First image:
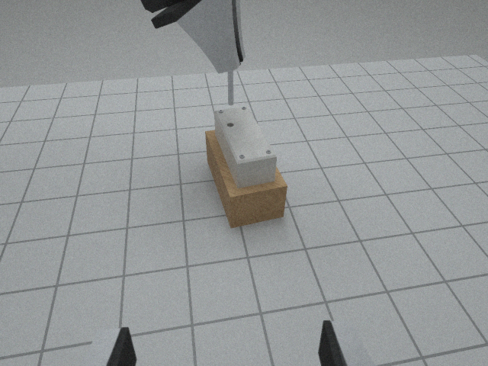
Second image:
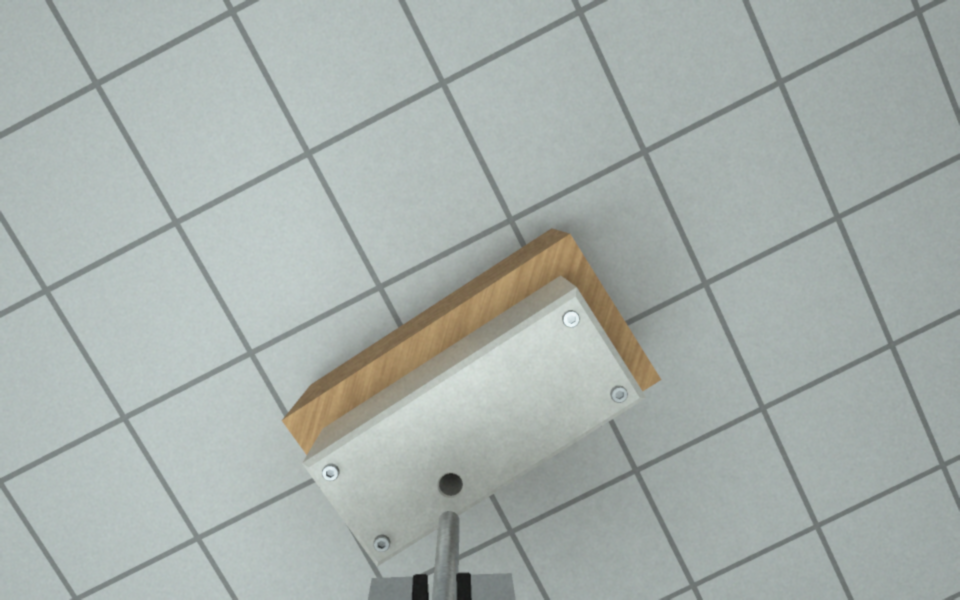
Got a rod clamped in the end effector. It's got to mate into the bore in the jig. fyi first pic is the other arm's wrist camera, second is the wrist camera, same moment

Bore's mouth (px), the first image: (230, 124)
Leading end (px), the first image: (230, 104)
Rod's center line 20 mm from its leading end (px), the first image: (230, 83)
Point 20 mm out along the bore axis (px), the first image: (230, 105)
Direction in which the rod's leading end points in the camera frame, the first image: [-0.02, 0.75, 0.66]
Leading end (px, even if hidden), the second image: (449, 519)
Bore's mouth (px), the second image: (450, 485)
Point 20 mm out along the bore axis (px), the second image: (449, 521)
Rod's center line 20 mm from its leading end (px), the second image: (446, 566)
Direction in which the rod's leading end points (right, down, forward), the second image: [-0.02, -0.14, 0.99]
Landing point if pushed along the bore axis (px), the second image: (450, 482)
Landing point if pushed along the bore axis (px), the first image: (231, 124)

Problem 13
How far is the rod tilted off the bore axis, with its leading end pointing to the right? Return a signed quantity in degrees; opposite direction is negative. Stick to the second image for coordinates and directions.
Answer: +1

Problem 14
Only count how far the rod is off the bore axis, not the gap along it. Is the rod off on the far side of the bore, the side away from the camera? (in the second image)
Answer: No

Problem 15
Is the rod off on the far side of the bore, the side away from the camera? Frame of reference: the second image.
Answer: No

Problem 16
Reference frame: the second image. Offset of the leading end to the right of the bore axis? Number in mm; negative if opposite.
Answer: -0.2

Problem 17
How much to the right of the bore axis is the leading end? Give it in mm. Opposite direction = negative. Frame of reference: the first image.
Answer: +0.8

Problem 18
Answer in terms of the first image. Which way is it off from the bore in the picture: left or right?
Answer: Right
